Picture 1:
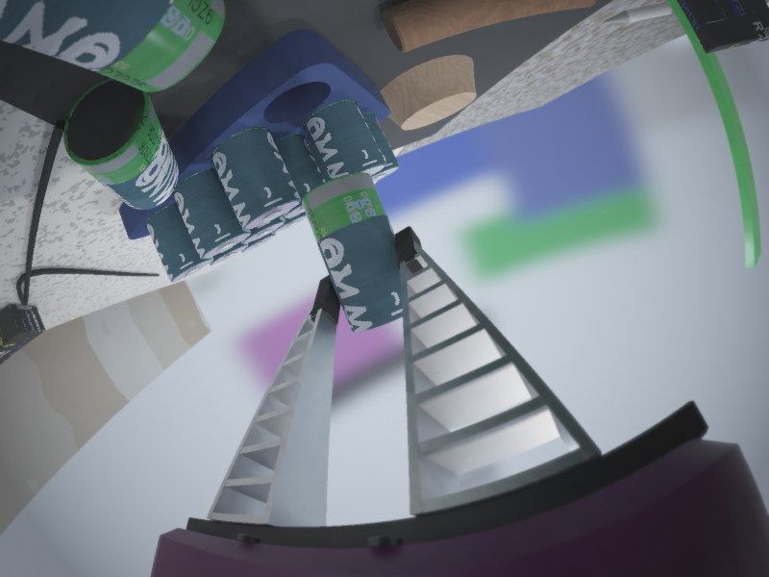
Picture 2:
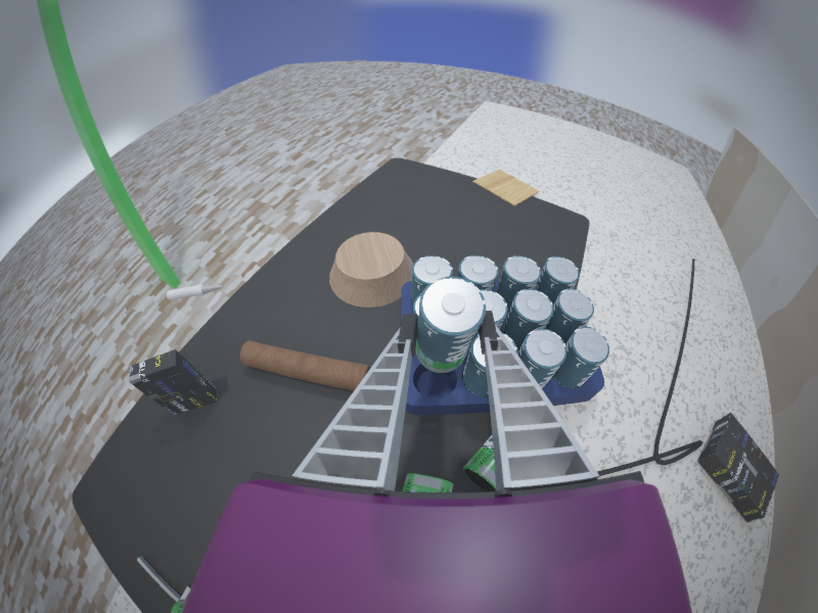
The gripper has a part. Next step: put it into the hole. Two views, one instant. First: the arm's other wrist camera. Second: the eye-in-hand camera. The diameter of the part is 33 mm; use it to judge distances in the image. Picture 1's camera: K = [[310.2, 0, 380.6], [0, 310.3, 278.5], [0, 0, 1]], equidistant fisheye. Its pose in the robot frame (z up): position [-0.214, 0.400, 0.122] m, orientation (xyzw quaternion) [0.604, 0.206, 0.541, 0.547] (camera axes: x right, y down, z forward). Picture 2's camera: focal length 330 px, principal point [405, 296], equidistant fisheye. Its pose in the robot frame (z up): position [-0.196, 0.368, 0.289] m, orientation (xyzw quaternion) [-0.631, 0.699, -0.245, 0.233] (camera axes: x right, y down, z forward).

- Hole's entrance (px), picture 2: [435, 378]
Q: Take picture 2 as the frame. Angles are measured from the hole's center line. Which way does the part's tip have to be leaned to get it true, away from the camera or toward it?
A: Toward
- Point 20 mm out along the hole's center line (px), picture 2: [436, 366]
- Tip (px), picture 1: [336, 189]
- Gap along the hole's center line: 46 mm
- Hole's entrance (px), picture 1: [297, 103]
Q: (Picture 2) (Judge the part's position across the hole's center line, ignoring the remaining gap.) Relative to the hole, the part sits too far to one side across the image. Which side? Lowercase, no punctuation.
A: right
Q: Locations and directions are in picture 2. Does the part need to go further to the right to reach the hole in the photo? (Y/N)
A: N
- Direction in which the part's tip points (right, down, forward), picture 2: [0.00, 0.50, 0.87]
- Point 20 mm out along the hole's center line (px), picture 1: [314, 137]
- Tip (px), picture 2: [441, 349]
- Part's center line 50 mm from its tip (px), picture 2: [450, 314]
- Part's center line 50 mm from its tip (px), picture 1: [377, 293]
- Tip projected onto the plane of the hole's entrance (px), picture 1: [295, 104]
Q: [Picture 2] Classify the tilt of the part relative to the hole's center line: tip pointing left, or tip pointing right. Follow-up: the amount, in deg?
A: Left, 2.6°
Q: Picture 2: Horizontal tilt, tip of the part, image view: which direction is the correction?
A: Right
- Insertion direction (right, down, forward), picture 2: [0.02, 0.64, 0.77]
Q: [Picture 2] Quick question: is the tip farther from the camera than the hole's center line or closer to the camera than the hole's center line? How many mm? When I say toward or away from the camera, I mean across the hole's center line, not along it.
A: 0 mm
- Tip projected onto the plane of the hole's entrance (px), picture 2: [436, 379]
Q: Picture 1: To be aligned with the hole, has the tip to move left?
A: No
